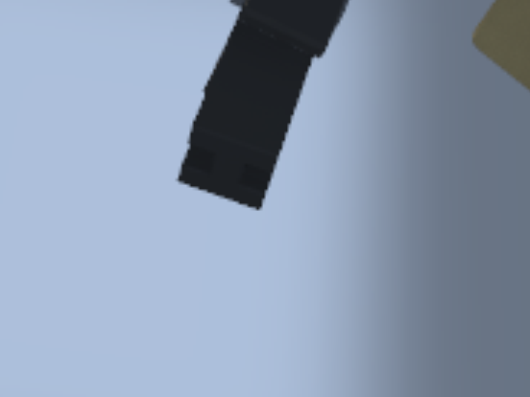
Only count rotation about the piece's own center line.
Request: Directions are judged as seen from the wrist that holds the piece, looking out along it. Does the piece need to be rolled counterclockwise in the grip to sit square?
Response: Yes
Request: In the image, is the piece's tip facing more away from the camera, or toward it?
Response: Toward
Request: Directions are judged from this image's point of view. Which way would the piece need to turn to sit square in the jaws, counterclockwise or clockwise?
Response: Clockwise
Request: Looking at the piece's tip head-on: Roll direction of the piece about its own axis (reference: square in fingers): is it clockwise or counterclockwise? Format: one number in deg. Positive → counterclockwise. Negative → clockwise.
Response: 7
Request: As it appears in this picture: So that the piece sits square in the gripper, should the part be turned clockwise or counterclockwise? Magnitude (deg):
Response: Clockwise, 7 deg
